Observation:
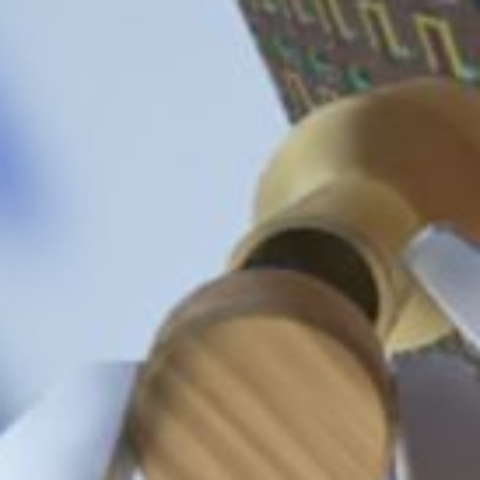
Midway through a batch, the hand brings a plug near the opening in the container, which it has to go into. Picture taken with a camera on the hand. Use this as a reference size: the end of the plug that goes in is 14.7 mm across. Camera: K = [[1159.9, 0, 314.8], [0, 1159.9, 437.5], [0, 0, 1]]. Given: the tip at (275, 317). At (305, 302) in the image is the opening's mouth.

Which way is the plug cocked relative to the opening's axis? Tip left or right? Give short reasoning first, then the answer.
Tip at (275, 317)
30 mm back along its center line: (262, 435)
If it were straight, that would be at (184, 406)
The difference has a component of 74.7 px right
At about 12.83 px/mm, that's 74.7 / 12.83 = 5.8 mm
Its back end leans asin(5.8 / 30) = 11° that way, so its tip points left
Answer: left
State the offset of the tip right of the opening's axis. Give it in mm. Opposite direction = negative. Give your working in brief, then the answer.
Tip at (275, 317), opening at (305, 302)
Gap along the axis ≈ 4.7 mm
Pushed straight in, it lands at (285, 307)
Its miss has a component of 20.3 px left
Scale that way ≈ 9.52 px/mm
Offset = 20.3 / 9.52 = 2.1 mm
Answer: -2.1
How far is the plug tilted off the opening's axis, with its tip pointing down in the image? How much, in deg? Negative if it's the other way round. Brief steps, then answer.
Tip at (275, 317)
30 mm back along its center line: (262, 435)
If it were straight, that would be at (184, 406)
The difference has a component of 26.5 px down in the image
At about 12.59 px/mm, that's 26.5 / 12.59 = 2.1 mm
Its back end leans asin(2.1 / 30) = 4° that way, so its tip points up in the image
Answer: -4
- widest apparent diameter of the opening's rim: 151 px
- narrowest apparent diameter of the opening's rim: 143 px
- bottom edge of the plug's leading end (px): (275, 376)
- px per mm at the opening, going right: 9.6
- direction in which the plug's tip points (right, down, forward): [0.00, -0.39, 0.92]
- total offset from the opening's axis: 2.2 mm
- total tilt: 12 degrees
